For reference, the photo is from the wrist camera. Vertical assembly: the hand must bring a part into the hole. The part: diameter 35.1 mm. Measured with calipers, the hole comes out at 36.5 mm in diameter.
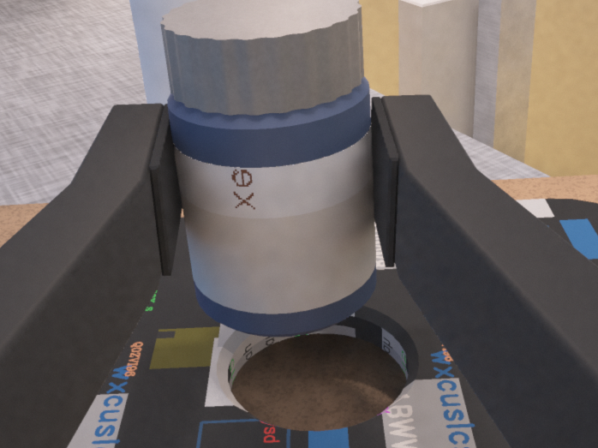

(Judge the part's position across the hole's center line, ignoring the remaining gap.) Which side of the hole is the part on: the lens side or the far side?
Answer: the far side
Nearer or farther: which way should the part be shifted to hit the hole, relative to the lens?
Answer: Nearer
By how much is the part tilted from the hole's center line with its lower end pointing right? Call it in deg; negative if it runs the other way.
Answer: 1
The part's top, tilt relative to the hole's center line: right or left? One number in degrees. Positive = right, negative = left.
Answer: -1
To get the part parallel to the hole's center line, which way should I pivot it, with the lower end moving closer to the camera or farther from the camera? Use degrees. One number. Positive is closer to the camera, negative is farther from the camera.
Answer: -2
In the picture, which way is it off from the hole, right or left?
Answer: left
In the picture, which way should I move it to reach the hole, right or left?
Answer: right
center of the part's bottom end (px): [286, 289]
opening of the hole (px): [317, 358]
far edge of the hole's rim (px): [312, 305]
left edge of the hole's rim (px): [226, 365]
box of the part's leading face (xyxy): [207, 249, 366, 336]
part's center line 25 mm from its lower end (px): [276, 173]
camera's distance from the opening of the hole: 17.3 cm
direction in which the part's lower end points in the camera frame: [0.07, 0.89, 0.44]
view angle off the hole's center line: 51°
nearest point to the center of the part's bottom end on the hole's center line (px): [313, 295]
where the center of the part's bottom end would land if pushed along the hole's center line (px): [291, 352]
